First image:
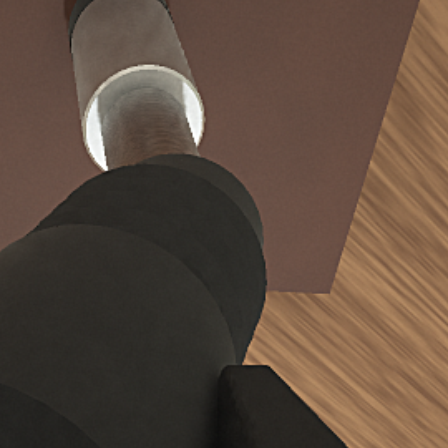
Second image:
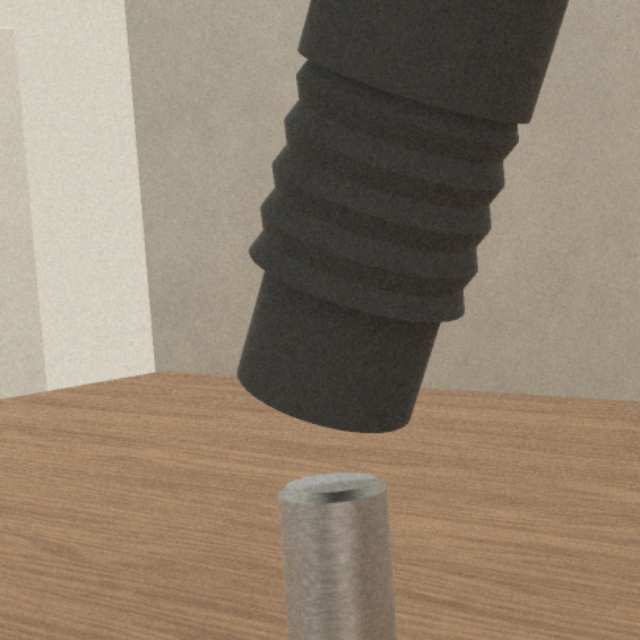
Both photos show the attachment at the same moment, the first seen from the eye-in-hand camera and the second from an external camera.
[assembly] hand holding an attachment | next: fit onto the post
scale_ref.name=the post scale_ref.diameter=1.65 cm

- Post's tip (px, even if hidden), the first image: [164, 211]
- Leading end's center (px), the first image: [176, 239]
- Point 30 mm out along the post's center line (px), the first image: [189, 310]
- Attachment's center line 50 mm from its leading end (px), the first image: [85, 374]
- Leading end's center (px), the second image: [324, 395]
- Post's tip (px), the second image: [331, 482]
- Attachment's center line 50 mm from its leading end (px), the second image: [419, 70]
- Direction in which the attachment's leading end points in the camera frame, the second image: [-0.30, 0.92, 0.26]
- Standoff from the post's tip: 14 mm
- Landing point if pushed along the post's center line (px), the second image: [330, 485]
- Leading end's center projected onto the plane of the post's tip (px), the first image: [166, 198]
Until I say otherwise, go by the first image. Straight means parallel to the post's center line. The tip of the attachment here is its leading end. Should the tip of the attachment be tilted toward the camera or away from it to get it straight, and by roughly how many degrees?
Toward the camera, 16°
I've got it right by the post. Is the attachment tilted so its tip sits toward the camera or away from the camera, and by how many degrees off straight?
Tip away from the camera, 16°
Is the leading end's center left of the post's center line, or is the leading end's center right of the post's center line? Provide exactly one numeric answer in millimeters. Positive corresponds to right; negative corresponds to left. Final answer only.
1
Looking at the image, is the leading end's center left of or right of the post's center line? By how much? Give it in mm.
Right, 1 mm
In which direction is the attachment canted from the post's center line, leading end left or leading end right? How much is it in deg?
Right, 16 degrees
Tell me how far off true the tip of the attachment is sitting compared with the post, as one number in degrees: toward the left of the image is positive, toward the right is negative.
-16°
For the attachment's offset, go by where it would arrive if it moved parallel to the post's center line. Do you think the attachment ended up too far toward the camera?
Yes
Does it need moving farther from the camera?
Yes.
